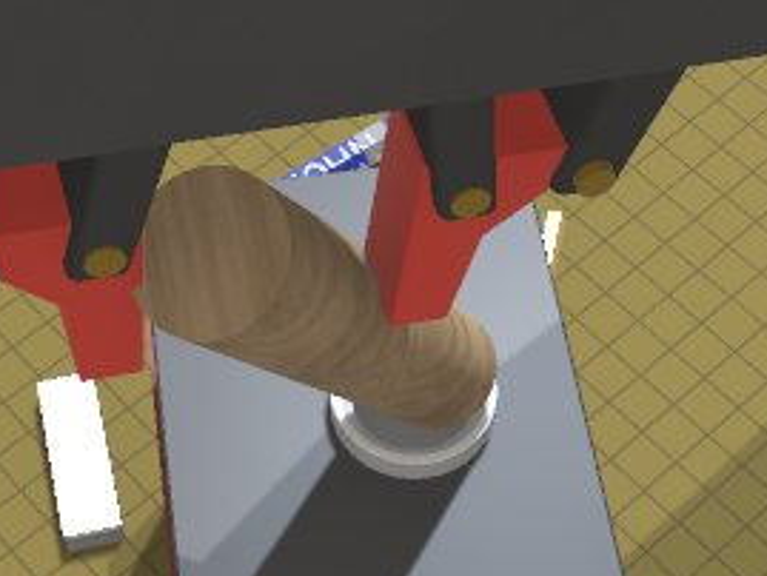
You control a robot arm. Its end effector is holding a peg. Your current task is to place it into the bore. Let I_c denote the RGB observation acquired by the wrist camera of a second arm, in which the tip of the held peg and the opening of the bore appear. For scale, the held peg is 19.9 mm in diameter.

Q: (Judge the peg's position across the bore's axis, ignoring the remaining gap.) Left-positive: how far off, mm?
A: -3 mm
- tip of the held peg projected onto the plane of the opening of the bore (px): [435, 381]
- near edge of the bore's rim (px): [408, 443]
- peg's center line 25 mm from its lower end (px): [388, 343]
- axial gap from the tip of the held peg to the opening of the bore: 5 mm
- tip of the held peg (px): [436, 367]
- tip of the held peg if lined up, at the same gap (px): [414, 374]
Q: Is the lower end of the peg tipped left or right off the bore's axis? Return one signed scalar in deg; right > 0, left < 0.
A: +17
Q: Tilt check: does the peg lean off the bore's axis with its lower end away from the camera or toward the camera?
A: away
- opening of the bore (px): [413, 388]
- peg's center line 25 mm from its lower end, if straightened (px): [445, 285]
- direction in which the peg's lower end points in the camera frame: [0.37, 0.12, 0.92]
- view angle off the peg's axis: 18 degrees
